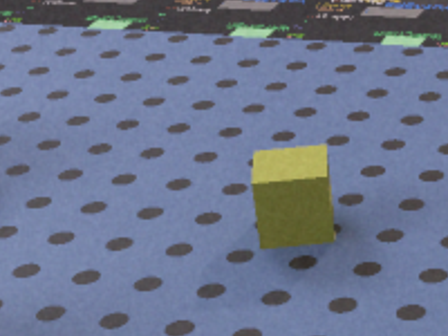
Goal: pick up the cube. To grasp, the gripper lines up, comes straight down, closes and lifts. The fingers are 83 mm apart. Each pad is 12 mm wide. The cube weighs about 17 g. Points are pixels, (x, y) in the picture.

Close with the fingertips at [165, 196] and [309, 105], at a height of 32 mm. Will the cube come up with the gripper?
No
